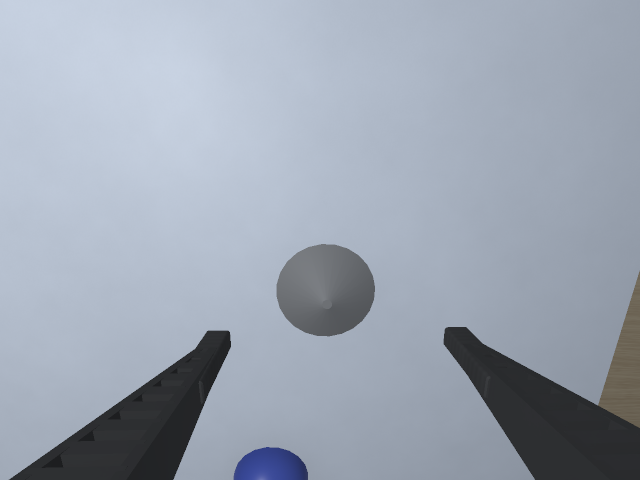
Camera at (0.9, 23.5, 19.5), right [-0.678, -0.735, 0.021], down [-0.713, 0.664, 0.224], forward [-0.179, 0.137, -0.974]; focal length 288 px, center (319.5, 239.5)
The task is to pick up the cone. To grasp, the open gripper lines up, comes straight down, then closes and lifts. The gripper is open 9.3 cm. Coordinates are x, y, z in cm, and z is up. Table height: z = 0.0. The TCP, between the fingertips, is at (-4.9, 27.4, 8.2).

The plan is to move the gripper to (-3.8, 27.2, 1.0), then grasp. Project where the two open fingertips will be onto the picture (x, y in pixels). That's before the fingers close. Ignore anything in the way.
(251, 266) and (389, 265)

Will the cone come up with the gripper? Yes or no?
No

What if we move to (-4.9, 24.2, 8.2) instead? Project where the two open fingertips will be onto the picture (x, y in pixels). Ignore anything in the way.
(284, 291) and (503, 288)

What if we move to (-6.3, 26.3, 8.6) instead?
(272, 349) and (488, 345)

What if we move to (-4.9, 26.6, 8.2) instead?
(244, 326) and (458, 323)
